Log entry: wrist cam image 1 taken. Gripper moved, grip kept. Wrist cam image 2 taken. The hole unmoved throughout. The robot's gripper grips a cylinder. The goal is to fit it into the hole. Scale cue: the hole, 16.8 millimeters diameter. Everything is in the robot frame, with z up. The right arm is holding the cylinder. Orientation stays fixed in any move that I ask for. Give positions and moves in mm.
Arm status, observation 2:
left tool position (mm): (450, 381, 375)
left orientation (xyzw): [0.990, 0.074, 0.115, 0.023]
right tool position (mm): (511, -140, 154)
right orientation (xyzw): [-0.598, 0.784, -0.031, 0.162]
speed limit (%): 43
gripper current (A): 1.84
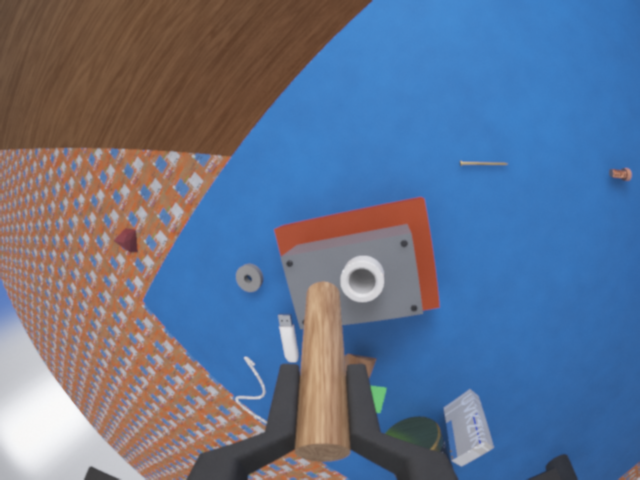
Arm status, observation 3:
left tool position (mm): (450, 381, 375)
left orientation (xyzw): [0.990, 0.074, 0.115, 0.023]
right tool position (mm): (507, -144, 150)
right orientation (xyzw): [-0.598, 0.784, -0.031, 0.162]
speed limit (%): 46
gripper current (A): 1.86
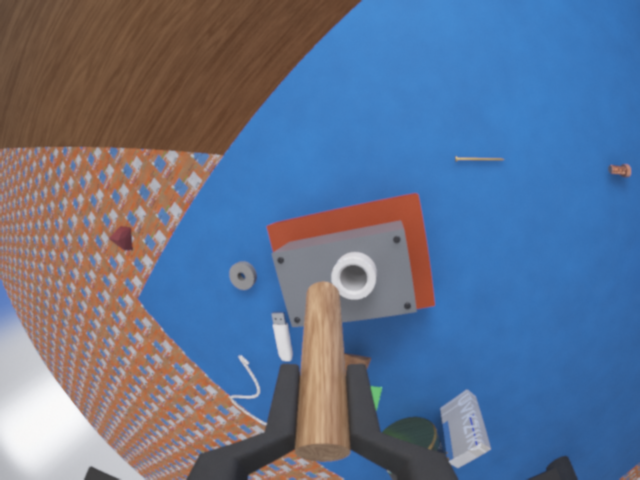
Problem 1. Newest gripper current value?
1.86 A

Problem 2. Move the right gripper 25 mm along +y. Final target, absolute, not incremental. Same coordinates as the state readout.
(507, -119, 150)
